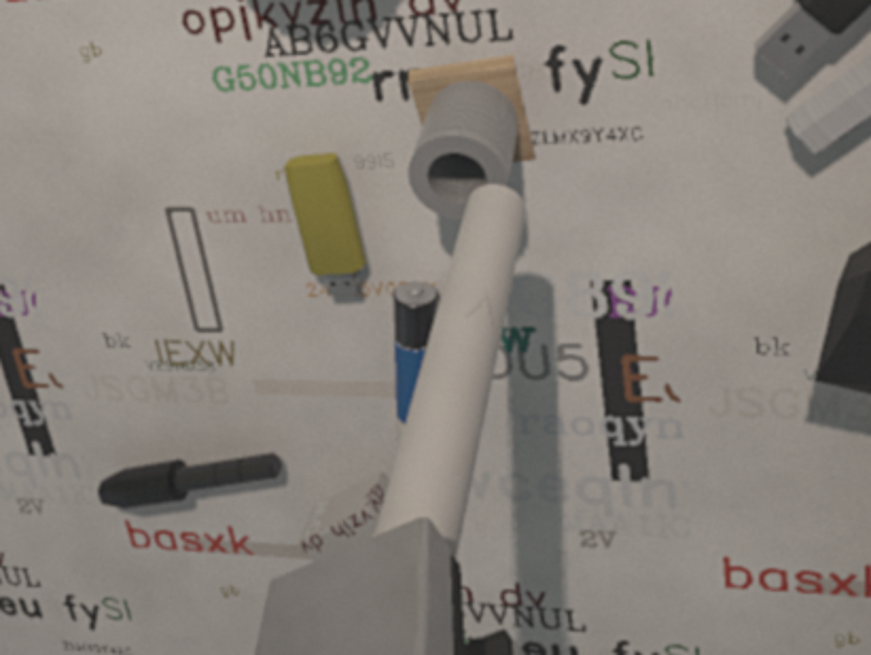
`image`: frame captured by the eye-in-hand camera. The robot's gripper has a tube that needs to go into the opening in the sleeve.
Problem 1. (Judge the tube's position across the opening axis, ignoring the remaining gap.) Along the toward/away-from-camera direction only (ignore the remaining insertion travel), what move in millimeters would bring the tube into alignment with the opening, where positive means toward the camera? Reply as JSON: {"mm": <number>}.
{"mm": -3.3}
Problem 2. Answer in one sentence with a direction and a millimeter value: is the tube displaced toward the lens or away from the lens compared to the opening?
It is displaced 3.3 mm toward the lens.
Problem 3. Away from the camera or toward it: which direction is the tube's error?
Toward the camera.
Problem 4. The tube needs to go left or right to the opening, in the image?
Left
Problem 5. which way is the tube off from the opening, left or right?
right
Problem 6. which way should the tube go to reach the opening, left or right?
left
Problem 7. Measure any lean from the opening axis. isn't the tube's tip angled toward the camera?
yes
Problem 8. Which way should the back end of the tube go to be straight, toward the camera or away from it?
Toward the camera, by 5.3°.
